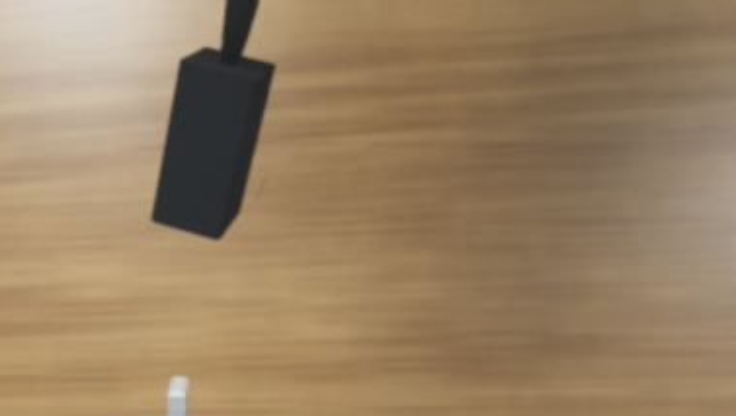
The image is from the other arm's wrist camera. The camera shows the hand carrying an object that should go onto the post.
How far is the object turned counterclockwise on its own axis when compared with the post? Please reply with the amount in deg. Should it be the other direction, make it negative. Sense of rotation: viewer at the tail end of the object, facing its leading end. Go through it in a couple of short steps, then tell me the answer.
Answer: Across its leading end, its midline runs from [163, 207] to [230, 226]
Matched to the post, that would run from [162, 209] to [231, 224]
So it's rolled about 10° clockwise
Answer: -10
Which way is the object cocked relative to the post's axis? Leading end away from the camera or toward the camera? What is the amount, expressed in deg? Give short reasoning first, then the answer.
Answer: If it were straight, the object would be seen about 77° from end-on
It's seen about 71° from end-on
Its tail end leans 77 - 71 = 6° toward the camera, so its leading end points away from the camera
Answer: Away, 6°
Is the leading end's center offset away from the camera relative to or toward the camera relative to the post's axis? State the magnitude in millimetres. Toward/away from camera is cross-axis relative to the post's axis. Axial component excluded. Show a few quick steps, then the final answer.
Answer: Leading end at [196, 217], post at [178, 383]
Gap along the axis ≈ 25.5 mm
Pushed straight on, it lands at [191, 384]
Its miss has a component of 0.3 px toward the camera
Scale that way ≈ 2.59 px/mm
Offset = 0.3 / 2.59 = 0.1 mm
Answer: Toward, 0.1 mm
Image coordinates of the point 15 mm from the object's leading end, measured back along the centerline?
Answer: [220, 106]
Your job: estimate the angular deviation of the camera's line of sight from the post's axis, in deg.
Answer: 66°
